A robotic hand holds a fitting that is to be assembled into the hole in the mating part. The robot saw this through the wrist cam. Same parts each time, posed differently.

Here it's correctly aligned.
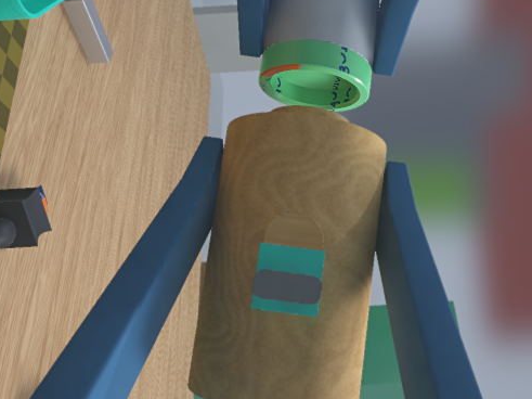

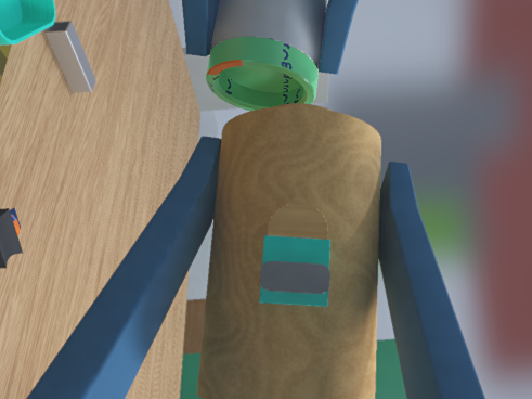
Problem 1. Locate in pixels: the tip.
[302, 121]
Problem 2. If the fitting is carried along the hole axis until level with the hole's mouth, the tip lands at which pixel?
[306, 96]
